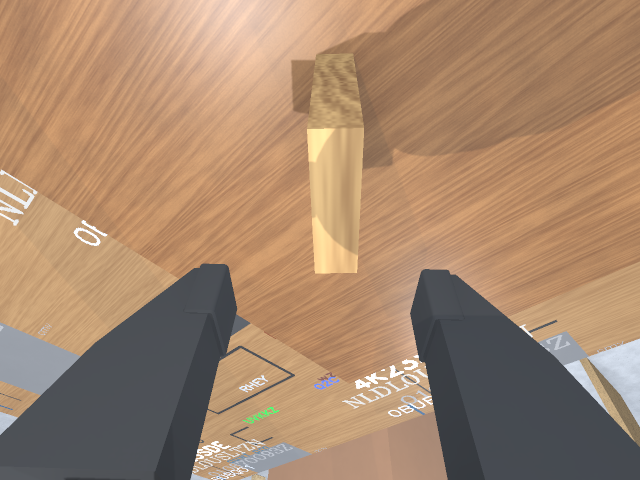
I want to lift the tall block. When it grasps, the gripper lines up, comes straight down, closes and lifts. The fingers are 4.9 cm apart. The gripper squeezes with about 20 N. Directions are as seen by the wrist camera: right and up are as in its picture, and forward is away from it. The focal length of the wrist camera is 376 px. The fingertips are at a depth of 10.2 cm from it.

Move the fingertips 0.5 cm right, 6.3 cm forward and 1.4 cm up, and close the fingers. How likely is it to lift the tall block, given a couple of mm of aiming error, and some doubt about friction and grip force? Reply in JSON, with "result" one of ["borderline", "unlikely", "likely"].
{"result": "likely"}

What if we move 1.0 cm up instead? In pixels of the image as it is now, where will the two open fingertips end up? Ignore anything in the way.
(233, 250) and (414, 255)

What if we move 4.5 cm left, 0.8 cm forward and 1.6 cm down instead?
(86, 337) and (252, 341)

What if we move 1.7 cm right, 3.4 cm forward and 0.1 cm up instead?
(303, 273) and (439, 276)

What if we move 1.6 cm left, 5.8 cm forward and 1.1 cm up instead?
(227, 244) and (343, 246)

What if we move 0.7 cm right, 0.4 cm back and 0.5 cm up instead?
(256, 270) and (445, 275)

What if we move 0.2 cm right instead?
(242, 287) and (423, 292)

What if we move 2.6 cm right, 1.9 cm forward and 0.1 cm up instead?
(328, 278) and (482, 282)
